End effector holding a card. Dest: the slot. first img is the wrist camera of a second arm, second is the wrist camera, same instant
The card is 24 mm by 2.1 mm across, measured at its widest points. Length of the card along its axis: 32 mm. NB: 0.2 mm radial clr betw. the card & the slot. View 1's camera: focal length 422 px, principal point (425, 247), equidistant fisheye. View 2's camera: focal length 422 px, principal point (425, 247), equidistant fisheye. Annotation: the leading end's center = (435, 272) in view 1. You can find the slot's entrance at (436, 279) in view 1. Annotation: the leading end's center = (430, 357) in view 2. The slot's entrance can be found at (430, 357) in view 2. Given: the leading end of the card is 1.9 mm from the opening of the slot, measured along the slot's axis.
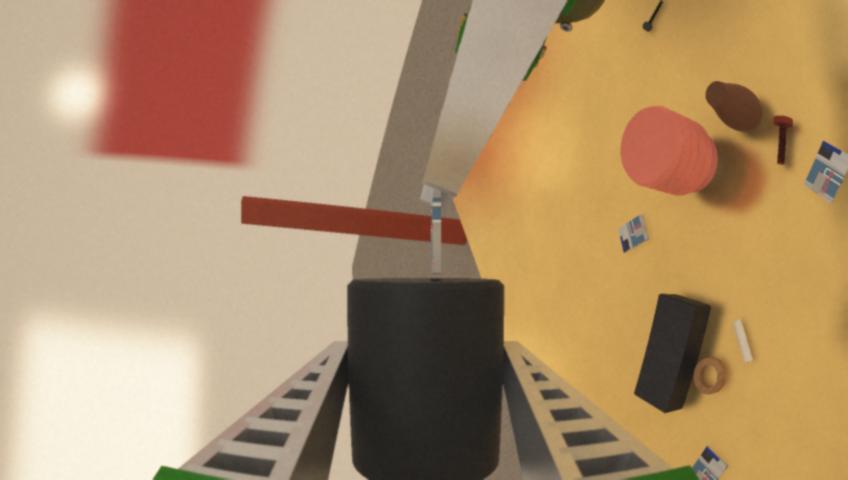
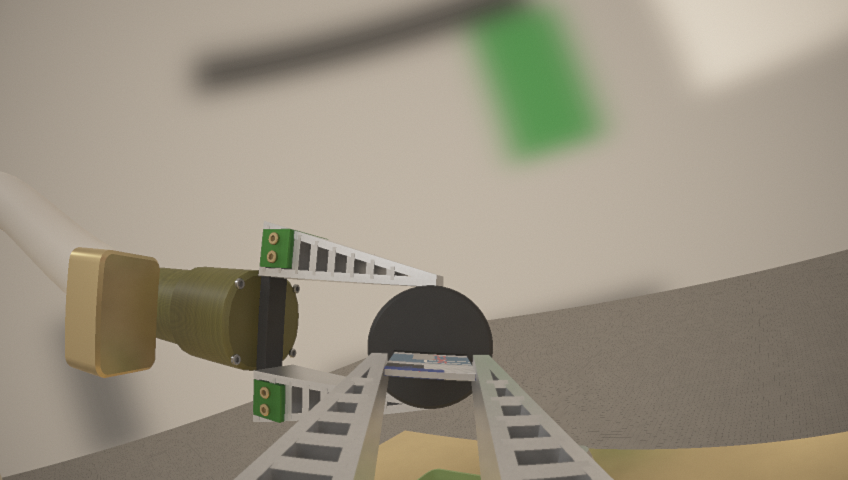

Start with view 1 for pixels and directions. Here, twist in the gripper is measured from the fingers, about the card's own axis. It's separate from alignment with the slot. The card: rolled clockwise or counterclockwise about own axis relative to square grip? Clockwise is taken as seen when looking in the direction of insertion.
Clockwise
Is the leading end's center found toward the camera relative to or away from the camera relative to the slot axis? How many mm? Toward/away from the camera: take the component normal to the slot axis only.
0 mm
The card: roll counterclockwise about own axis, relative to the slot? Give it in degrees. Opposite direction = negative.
0
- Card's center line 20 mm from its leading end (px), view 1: (435, 201)
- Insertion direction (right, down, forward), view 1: [0.00, 1.00, -0.05]
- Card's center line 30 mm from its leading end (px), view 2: (429, 373)
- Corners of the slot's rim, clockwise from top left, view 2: (394, 351), (466, 355), (466, 362), (394, 358)
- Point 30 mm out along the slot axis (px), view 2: (430, 372)
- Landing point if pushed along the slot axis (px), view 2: (430, 356)
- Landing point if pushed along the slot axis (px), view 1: (435, 279)
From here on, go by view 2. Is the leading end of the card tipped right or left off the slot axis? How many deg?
0 degrees
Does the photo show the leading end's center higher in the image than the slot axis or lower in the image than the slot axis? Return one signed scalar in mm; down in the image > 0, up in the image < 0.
0
